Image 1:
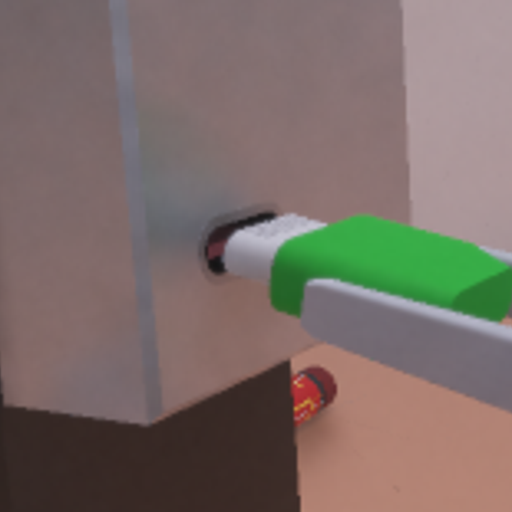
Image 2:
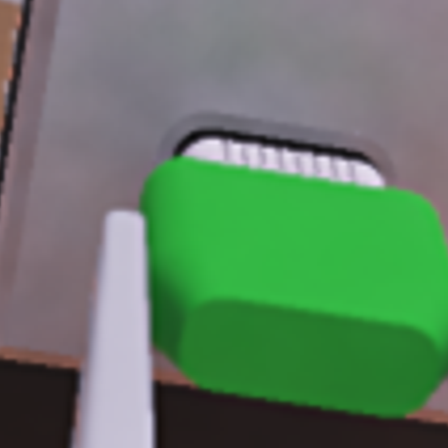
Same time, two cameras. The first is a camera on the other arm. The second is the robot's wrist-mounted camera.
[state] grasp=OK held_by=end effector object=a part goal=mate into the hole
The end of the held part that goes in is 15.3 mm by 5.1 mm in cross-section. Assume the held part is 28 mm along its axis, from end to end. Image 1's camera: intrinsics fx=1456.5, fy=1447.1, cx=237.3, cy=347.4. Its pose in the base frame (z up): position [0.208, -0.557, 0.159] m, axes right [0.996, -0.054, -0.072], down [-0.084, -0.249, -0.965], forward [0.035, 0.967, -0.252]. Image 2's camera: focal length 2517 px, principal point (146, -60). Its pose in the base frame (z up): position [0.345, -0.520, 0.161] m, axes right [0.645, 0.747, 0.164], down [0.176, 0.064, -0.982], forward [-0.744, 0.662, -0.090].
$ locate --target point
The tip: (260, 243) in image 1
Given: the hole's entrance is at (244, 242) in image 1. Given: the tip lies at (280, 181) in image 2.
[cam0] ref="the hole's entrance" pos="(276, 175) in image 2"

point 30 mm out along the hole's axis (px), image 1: (479, 254)
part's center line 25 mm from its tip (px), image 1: (452, 298)
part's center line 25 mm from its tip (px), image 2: (305, 332)
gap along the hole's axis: 2.2 mm
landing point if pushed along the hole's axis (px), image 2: (277, 175)
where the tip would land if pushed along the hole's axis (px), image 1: (244, 242)
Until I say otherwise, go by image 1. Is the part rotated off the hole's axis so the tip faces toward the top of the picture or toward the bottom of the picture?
up
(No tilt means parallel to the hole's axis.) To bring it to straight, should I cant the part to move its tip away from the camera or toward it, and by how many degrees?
Tip away from the camera, 2°
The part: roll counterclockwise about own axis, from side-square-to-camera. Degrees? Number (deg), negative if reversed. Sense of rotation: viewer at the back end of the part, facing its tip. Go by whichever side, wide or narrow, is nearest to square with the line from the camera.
20
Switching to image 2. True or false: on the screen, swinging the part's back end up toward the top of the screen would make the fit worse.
False
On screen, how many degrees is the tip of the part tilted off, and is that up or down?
11°, up
